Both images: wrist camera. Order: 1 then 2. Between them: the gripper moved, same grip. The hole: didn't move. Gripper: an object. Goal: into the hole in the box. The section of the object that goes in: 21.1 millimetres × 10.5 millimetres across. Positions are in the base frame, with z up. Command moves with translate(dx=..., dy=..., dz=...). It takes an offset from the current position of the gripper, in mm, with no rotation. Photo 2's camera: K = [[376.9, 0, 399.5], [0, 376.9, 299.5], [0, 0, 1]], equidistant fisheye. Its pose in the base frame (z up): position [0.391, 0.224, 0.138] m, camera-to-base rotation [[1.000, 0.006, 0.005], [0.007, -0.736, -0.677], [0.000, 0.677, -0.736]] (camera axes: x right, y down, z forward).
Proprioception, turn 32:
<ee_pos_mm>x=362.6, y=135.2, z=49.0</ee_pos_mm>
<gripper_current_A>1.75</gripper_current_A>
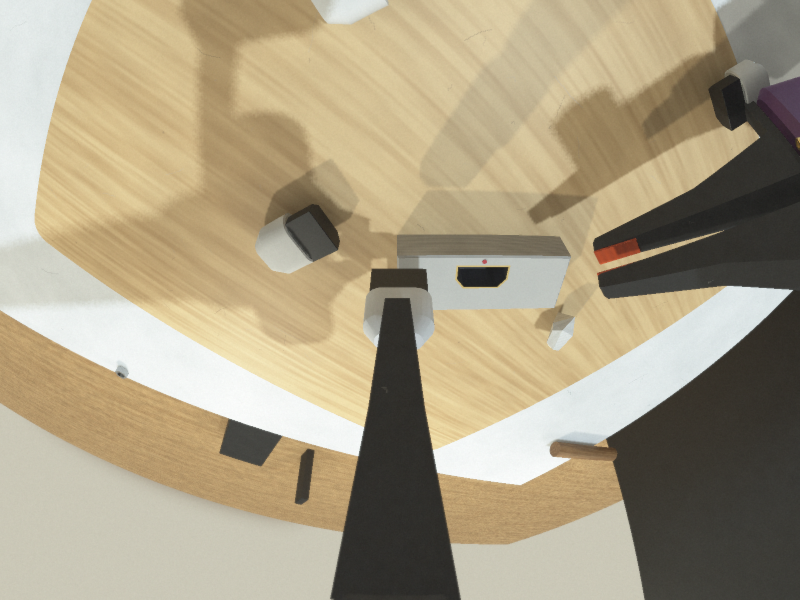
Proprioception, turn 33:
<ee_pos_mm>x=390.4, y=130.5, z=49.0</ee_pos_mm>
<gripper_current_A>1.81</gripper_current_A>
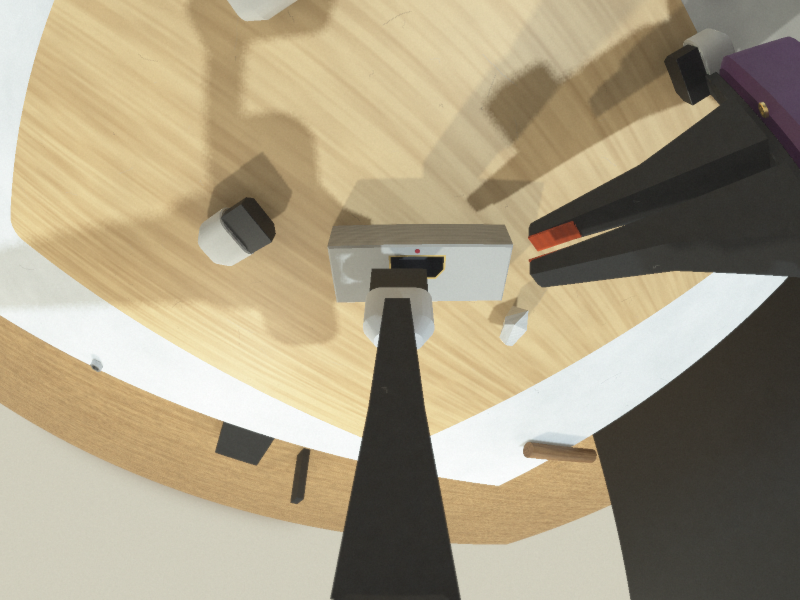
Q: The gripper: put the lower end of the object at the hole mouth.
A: translate(dx=7.5, dy=-0.2, dz=-7.6)
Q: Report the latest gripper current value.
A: 1.81 A
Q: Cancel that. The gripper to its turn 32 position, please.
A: translate(dx=-27.8, dy=4.7, dz=0.0)
